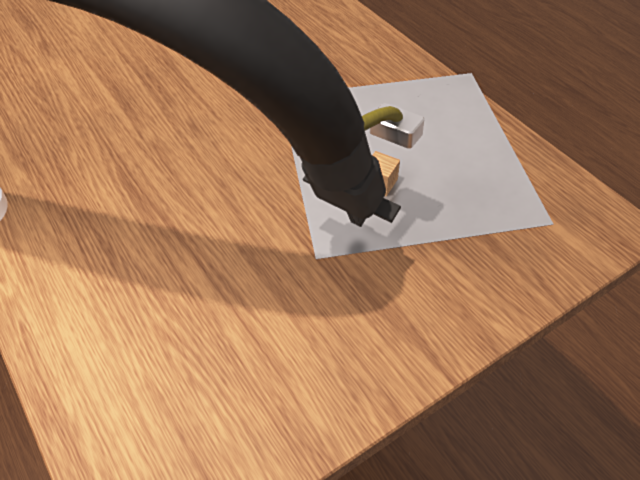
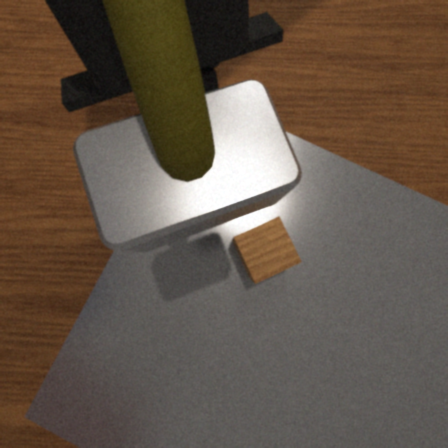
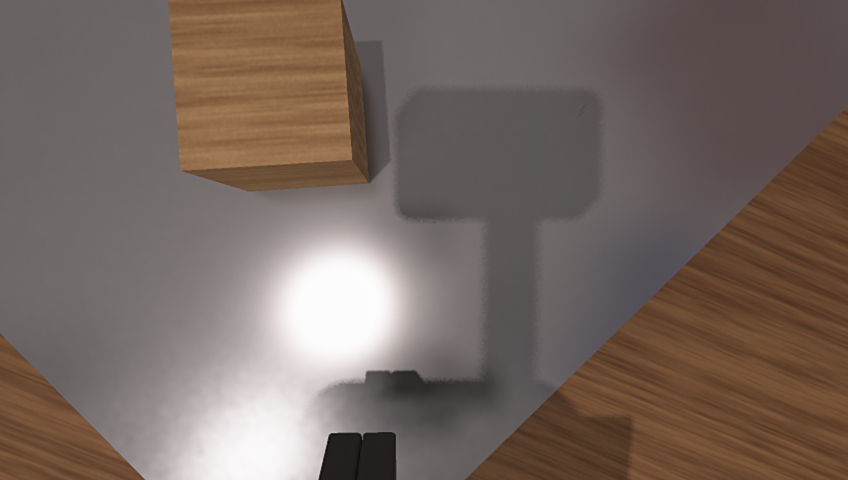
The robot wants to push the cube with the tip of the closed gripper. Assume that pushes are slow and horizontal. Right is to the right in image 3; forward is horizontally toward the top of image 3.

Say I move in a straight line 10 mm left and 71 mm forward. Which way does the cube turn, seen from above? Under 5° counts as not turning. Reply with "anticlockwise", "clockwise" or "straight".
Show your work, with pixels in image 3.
The push goes from (363, 465) to (316, 147).
In image 3, it goes mostly up.
The center of mass is at (286, 108). Projected to the push's height, it's at (276, 97).
The push's line passes right of the center of mass.
Pushing up, right of the center of mass, turns it counterclockwise.
Answer: anticlockwise
